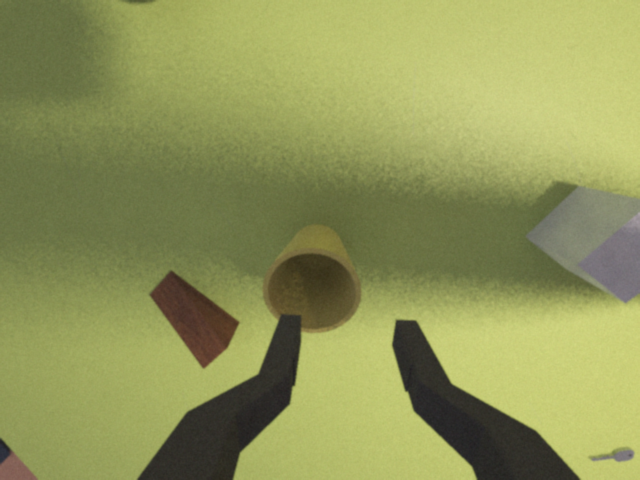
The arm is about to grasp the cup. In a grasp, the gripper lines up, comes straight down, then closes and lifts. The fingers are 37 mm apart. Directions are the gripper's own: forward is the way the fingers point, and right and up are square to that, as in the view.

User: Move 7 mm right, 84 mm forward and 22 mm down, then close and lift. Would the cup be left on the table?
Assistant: No.

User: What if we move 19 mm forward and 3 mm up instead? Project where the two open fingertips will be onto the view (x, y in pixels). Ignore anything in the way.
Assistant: (305, 295) and (385, 299)

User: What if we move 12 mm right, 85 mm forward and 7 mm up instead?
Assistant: (331, 237) and (385, 239)

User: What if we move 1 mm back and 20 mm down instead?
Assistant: (301, 367) and (388, 372)

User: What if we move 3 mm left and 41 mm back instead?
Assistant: (275, 431) and (416, 439)

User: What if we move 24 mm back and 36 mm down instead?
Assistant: (294, 450) and (395, 456)

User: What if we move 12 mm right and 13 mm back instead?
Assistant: (331, 353) and (435, 358)

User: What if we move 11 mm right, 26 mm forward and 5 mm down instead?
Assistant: (328, 301) and (403, 305)

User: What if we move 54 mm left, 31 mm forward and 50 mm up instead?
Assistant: (189, 186) and (271, 189)
